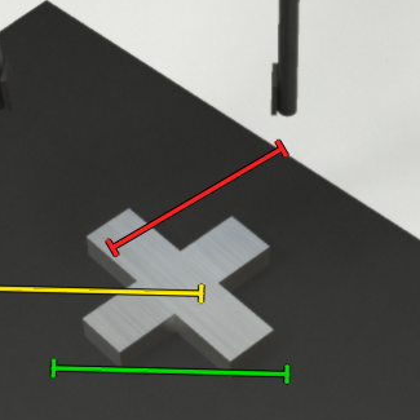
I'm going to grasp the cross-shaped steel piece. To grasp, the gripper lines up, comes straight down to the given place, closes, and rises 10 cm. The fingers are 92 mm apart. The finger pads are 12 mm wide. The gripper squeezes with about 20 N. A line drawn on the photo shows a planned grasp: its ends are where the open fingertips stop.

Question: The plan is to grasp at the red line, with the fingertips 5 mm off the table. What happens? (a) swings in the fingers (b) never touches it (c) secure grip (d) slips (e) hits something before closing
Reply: e
